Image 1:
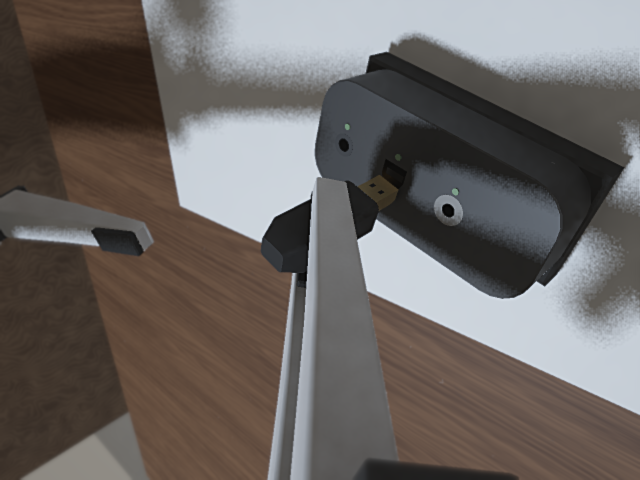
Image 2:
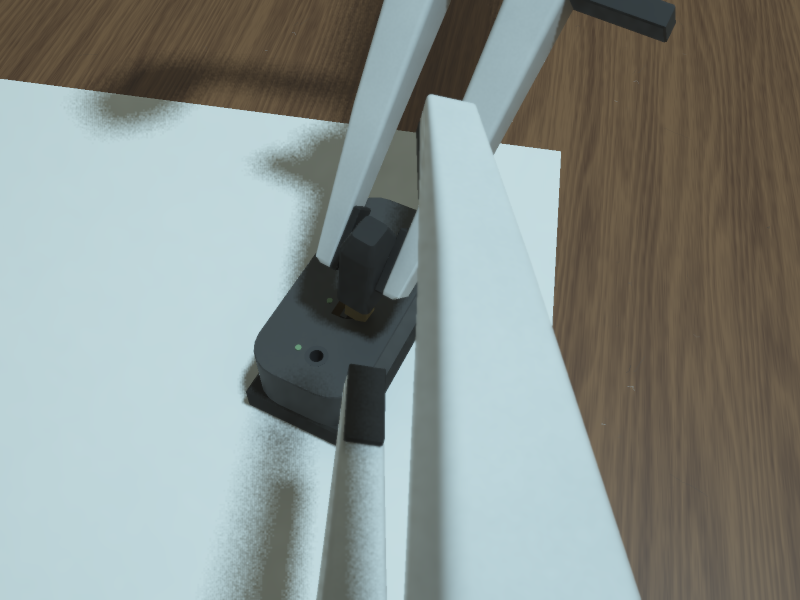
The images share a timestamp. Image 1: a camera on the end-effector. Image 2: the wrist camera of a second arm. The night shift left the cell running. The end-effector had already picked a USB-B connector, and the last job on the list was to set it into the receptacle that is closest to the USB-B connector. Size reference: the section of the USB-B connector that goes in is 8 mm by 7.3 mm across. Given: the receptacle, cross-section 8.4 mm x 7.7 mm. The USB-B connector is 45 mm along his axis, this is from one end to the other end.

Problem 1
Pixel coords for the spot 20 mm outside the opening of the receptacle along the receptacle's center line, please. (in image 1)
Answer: (350, 196)

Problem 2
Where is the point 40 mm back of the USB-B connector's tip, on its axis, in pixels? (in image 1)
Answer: (287, 246)

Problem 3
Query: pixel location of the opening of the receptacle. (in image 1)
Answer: (393, 175)

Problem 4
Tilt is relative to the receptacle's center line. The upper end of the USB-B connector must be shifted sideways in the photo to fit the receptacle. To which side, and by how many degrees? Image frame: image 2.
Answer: Left, 4.1°

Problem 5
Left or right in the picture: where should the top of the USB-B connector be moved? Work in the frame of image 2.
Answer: Left

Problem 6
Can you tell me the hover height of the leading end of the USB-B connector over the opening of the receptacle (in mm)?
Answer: 1.5 mm

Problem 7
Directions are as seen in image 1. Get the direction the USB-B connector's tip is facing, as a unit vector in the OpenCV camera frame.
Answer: [0.73, -0.42, 0.54]

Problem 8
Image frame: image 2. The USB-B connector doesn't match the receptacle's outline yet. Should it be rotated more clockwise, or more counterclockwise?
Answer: It should be rotated more counterclockwise.

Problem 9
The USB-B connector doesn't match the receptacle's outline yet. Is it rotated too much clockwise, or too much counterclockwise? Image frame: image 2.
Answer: It's rotated too much clockwise.

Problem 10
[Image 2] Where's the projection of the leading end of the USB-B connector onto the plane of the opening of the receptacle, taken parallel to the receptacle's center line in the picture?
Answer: (360, 313)

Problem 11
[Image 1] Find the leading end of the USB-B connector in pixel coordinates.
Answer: (386, 190)

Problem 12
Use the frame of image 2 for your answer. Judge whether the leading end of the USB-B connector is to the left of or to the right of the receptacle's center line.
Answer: right

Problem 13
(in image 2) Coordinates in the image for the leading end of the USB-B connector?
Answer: (360, 310)

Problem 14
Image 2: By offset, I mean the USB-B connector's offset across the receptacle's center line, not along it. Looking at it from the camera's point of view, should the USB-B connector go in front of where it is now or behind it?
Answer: behind

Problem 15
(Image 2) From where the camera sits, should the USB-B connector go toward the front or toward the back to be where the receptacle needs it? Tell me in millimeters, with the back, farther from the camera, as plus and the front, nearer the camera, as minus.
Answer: +2.2 mm

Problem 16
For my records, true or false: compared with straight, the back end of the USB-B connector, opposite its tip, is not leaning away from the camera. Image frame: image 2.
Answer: True

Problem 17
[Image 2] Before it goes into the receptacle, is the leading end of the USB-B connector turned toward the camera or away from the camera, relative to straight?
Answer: away

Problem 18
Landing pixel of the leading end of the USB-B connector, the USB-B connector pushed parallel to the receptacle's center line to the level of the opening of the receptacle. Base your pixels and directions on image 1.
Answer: (389, 189)

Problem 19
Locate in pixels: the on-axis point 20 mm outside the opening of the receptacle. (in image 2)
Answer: (345, 271)

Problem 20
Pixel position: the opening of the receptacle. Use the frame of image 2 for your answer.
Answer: (347, 308)
